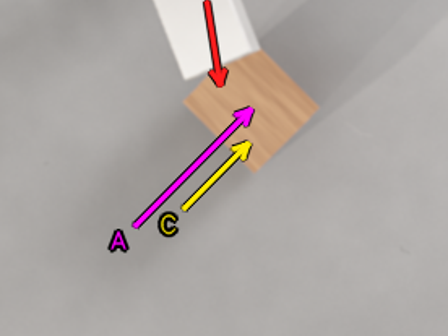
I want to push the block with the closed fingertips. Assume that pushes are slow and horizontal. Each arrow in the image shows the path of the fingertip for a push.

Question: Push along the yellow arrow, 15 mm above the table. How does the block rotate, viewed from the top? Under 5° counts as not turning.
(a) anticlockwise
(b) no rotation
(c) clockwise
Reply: a
